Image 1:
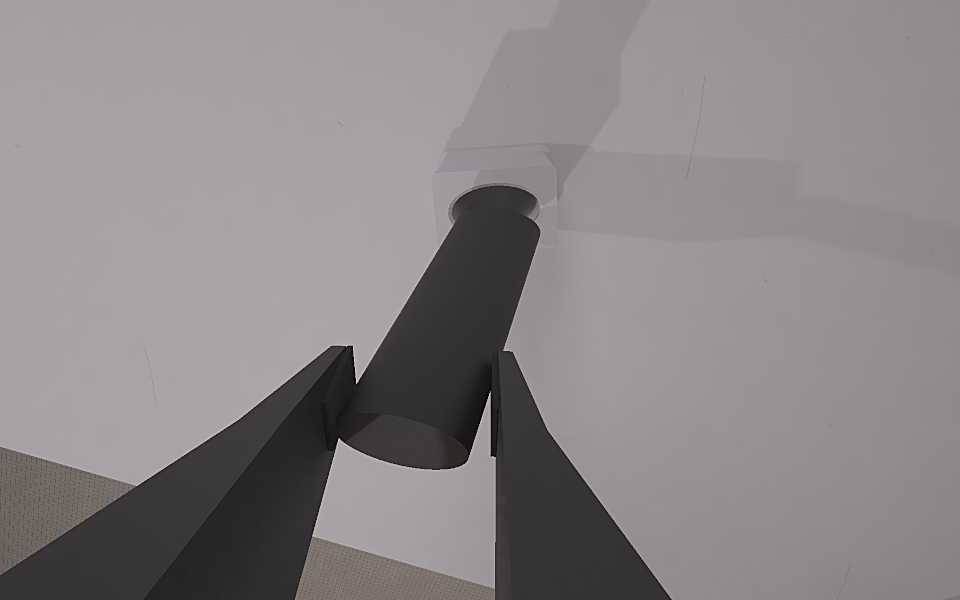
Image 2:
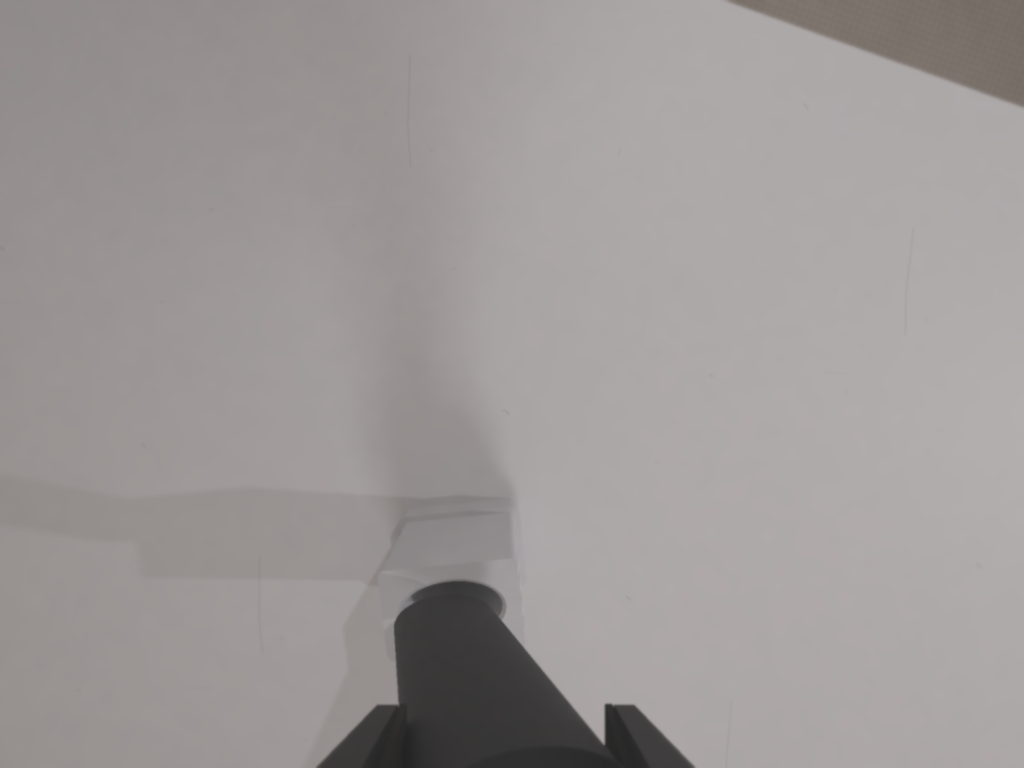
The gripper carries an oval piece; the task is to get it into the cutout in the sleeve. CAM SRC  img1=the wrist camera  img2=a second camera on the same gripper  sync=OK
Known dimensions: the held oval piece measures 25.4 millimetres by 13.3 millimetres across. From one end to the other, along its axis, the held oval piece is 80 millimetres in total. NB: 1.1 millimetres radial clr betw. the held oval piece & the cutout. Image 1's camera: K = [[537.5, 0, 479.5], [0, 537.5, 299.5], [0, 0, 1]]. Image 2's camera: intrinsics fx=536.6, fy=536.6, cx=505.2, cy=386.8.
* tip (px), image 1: [497, 228]
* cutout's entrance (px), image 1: [495, 211]
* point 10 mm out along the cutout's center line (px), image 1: [495, 218]
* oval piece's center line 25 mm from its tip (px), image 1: [476, 274]
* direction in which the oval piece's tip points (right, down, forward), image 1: [0.24, -0.57, 0.79]
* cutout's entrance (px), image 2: [452, 610]
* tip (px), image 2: [445, 622]
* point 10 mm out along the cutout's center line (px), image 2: [448, 630]
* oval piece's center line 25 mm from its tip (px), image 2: [458, 653]
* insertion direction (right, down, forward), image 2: [-0.01, -0.09, 1.00]
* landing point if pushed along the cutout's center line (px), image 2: [449, 600]
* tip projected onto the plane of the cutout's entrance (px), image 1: [497, 220]
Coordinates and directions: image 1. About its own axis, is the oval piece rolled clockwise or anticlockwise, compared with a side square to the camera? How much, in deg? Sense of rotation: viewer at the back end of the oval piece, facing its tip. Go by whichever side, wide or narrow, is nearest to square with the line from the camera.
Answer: anticlockwise, 21.2°
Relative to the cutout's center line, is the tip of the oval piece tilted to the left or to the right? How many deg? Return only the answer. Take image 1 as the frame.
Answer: right, 12.5°
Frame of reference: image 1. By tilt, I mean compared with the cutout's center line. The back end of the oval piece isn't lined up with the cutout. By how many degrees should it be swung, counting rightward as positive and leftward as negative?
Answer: +12.5°
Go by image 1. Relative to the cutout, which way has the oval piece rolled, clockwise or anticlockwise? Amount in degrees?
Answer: clockwise, 5.6°
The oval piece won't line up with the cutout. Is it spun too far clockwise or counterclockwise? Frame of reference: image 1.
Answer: It's spun 5.6° too far clockwise.
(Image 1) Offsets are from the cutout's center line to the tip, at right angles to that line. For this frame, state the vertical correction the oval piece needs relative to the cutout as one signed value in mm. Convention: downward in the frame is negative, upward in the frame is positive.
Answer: +3 mm
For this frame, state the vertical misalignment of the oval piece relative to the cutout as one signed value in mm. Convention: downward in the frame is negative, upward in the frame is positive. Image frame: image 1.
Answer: -3 mm
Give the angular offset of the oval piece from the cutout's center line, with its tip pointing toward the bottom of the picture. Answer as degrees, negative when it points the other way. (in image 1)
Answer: -13.9
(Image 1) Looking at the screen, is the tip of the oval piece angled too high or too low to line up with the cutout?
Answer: Too high
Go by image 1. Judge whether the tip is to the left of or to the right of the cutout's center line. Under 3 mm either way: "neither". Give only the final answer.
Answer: neither
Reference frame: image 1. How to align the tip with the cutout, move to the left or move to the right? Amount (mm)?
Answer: left, 1 mm
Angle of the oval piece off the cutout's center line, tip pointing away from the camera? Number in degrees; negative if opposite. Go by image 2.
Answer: 16.5
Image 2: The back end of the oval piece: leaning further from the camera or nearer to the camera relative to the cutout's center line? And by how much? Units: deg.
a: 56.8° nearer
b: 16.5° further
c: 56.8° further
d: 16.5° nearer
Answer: d
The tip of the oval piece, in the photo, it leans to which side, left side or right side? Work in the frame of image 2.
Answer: left
